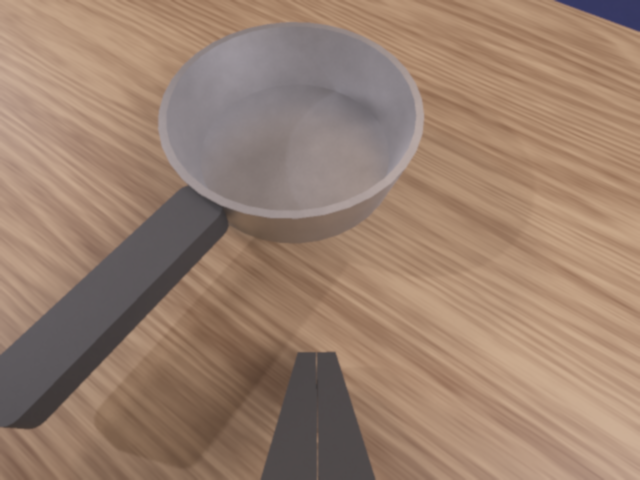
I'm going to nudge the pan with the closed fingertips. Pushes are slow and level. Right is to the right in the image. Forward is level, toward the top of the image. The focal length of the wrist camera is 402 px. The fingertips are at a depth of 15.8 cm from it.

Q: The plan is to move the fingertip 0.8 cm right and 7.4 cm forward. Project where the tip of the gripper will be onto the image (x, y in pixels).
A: (333, 204)

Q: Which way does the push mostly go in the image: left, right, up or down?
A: up

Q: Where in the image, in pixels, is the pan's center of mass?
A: (283, 151)

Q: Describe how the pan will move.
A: It slides, and turns counterclockwise by about 10° (seen from above).

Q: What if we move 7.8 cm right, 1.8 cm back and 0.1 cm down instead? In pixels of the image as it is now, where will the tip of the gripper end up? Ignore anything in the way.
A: (522, 413)
